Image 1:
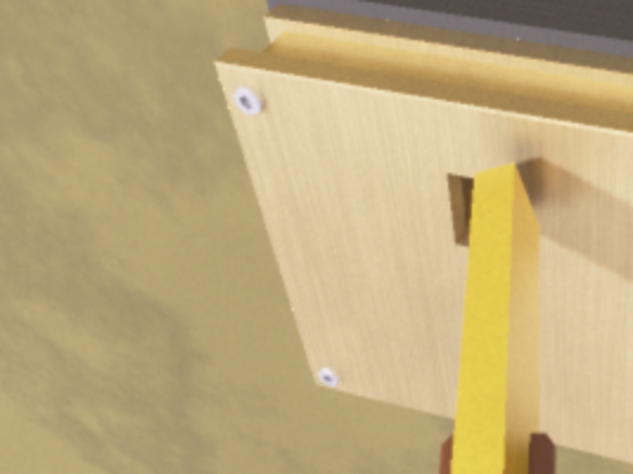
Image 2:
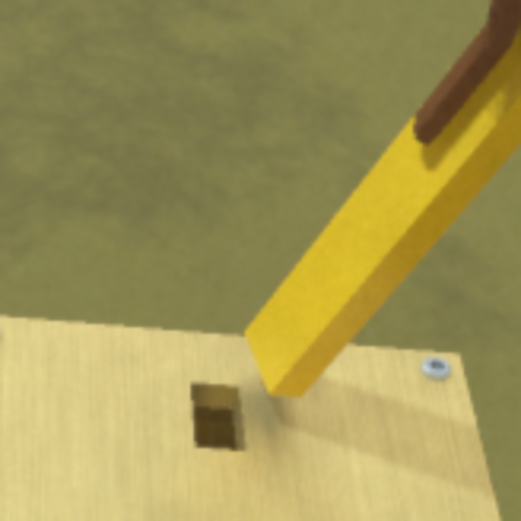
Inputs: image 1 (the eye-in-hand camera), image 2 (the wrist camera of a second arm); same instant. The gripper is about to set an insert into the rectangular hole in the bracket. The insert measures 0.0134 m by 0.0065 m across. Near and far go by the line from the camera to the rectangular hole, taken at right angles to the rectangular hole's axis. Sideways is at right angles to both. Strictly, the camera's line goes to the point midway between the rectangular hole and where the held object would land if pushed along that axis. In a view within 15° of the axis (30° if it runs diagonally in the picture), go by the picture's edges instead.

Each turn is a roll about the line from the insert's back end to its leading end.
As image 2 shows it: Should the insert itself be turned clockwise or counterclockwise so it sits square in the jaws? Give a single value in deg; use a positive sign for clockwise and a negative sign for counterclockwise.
16
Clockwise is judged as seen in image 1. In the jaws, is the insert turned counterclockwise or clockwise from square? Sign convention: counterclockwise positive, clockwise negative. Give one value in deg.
16
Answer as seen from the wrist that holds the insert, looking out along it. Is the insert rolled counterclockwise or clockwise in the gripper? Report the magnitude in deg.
16 degrees counterclockwise
